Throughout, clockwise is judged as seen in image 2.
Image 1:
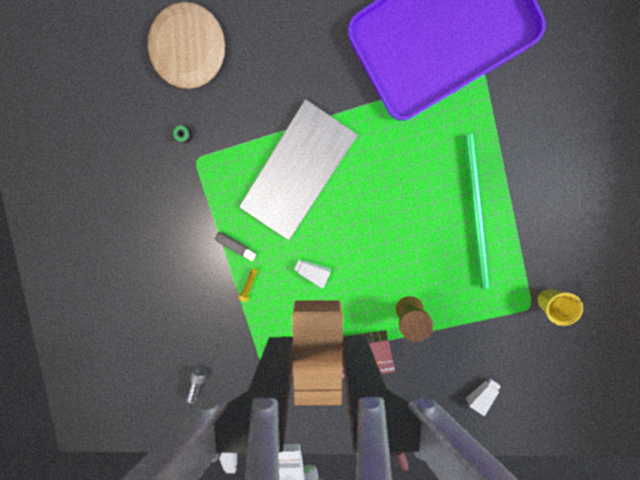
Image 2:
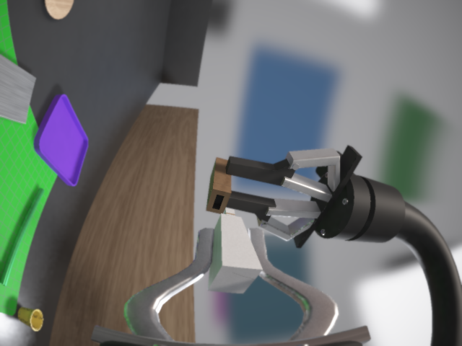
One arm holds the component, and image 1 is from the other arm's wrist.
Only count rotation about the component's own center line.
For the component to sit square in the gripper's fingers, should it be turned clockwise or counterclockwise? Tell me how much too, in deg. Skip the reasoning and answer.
20 degrees counterclockwise
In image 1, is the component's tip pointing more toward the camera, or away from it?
toward
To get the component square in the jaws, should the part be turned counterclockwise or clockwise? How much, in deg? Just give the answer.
20 degrees counterclockwise
